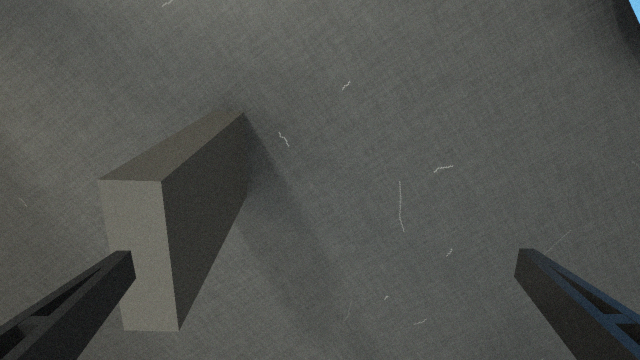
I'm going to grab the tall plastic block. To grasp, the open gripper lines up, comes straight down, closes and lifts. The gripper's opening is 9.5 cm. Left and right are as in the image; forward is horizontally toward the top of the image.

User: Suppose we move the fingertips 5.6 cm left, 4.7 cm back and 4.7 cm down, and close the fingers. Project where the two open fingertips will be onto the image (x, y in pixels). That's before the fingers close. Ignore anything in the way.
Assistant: [69, 299] and [301, 299]

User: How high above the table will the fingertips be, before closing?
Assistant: 9.4 cm

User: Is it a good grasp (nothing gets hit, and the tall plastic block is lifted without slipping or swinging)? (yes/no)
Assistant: no
